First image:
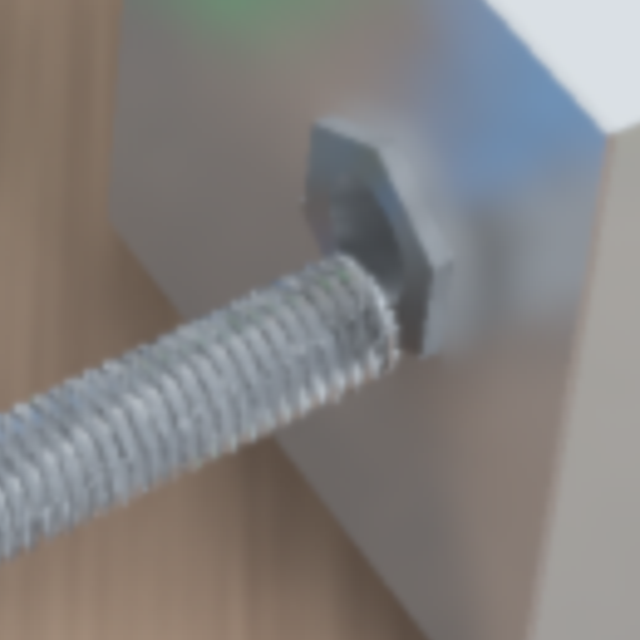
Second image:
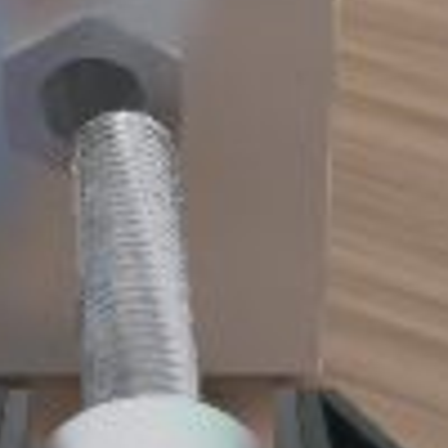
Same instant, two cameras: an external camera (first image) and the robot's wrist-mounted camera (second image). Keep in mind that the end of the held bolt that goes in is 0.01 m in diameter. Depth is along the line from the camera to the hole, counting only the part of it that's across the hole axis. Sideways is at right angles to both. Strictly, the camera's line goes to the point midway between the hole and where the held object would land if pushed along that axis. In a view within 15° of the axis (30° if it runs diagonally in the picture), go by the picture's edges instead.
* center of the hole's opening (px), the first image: (366, 239)
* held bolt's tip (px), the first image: (361, 313)
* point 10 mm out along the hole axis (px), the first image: (253, 285)
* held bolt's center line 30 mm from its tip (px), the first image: (27, 477)
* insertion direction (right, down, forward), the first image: [0.86, -0.26, 0.43]
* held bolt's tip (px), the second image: (123, 151)
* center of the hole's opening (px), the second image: (92, 103)
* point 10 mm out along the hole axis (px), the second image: (88, 161)
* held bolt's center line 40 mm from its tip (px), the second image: (143, 424)
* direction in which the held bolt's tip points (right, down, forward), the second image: [-0.08, -0.56, 0.83]
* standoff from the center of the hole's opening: 1.9 mm
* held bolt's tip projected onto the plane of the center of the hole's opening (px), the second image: (123, 141)
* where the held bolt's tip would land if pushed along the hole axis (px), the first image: (382, 304)
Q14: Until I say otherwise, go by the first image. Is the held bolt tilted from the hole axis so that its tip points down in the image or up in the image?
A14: up
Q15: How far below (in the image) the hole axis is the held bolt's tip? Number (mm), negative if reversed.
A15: +4.9
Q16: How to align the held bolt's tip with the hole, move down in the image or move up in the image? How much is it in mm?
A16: up, 4.9 mm
